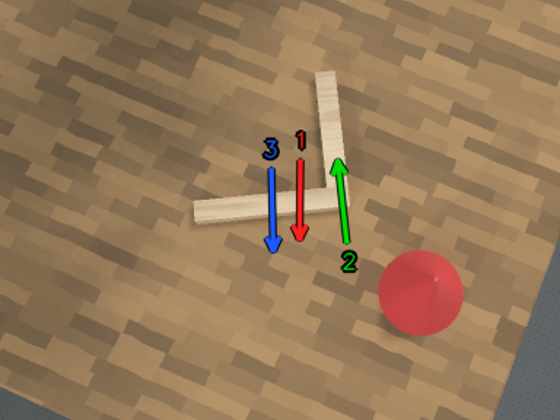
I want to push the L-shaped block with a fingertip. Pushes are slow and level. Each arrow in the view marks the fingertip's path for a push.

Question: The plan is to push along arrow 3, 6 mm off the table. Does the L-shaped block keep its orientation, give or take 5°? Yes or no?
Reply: No

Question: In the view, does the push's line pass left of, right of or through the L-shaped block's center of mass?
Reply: Left of it

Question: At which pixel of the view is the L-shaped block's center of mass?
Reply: (298, 171)

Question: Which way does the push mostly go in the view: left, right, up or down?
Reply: down

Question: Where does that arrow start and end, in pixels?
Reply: From (271, 169) to (273, 250)
